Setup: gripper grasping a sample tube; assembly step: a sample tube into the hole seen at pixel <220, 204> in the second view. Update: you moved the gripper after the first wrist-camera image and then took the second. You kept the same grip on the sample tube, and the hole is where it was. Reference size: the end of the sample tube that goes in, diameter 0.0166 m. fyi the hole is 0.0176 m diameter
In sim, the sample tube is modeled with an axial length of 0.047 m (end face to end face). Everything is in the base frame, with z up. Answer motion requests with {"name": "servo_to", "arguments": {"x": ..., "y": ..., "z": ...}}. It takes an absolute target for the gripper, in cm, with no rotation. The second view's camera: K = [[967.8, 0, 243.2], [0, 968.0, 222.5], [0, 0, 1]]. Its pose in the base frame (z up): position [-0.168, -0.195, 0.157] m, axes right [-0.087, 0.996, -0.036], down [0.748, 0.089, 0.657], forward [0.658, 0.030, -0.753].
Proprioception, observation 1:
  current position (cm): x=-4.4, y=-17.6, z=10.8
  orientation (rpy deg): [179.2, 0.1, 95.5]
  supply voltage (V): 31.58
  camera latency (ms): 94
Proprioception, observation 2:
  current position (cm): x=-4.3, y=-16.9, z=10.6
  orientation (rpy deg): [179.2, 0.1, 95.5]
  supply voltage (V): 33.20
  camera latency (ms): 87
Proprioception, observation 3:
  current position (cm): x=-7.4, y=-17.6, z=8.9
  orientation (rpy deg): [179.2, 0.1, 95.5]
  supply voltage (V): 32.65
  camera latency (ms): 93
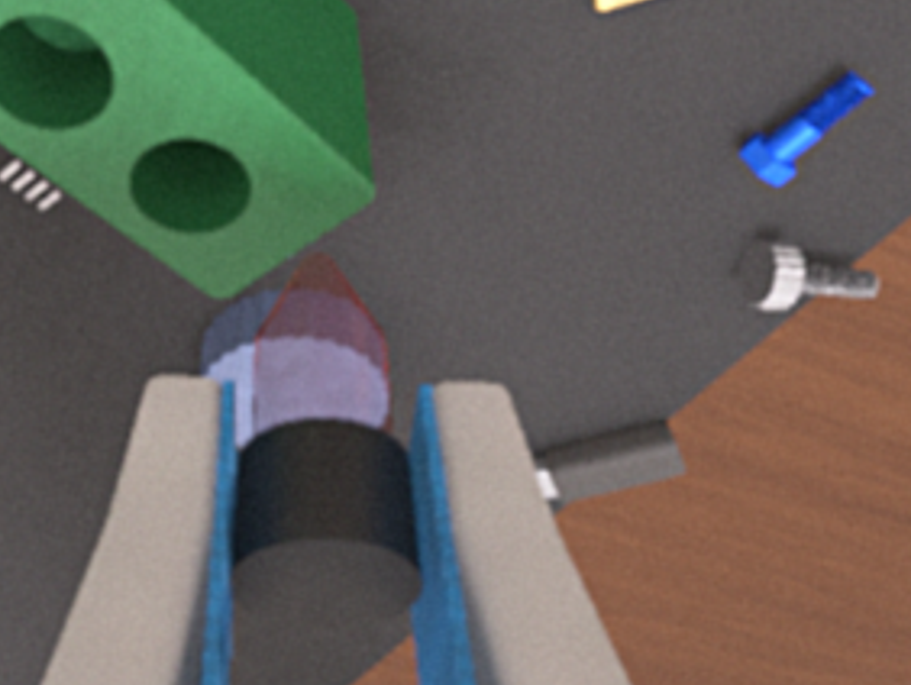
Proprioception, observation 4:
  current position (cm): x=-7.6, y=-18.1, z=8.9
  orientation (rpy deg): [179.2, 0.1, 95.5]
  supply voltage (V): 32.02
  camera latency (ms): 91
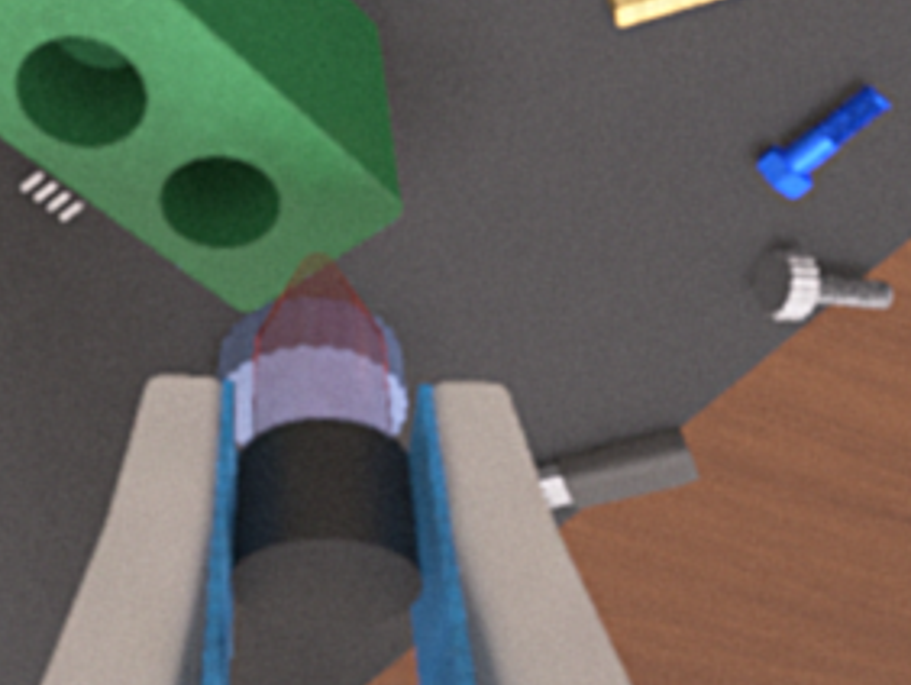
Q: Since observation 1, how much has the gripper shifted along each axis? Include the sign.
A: x=-3.2, y=-0.5, z=-1.9
